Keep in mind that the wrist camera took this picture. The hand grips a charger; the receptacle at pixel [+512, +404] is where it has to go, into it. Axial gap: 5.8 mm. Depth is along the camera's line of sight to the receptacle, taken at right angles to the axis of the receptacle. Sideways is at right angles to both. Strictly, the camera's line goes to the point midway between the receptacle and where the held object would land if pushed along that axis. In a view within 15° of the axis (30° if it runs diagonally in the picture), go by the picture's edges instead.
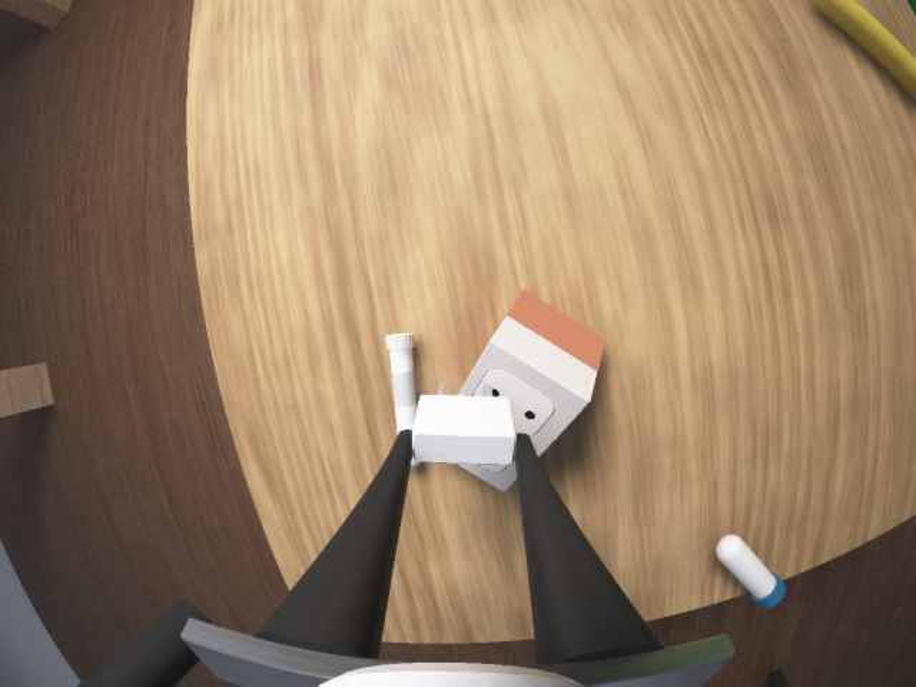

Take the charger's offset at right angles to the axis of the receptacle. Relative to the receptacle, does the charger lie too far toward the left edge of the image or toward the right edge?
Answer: It lies too far toward the left edge.

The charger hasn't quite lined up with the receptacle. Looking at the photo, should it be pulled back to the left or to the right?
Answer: It should be pulled back to the right.

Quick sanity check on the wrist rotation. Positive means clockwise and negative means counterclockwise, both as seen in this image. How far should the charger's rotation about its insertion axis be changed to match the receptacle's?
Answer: 24°

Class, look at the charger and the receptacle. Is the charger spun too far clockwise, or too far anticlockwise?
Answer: anticlockwise

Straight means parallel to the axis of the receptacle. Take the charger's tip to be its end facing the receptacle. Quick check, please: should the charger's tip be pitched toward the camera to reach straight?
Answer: Yes

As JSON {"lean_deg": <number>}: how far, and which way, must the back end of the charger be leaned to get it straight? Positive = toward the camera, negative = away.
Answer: {"lean_deg": -18}

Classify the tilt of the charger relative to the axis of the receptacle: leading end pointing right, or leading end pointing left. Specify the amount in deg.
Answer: 16° left

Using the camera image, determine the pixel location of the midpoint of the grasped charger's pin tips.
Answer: [465, 387]

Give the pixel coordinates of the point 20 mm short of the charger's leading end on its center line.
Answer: [464, 411]

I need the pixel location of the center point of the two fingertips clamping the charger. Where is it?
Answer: [464, 437]

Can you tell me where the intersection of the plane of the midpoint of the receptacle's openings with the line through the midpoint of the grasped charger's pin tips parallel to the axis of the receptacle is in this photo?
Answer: [470, 380]
